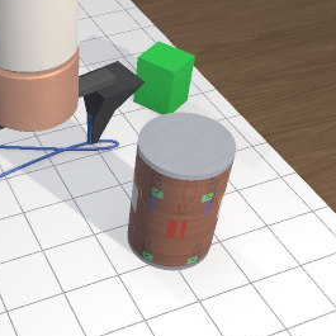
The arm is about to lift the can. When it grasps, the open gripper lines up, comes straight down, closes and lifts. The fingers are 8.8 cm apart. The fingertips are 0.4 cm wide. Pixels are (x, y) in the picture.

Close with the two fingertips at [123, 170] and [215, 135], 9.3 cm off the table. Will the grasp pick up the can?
Yes
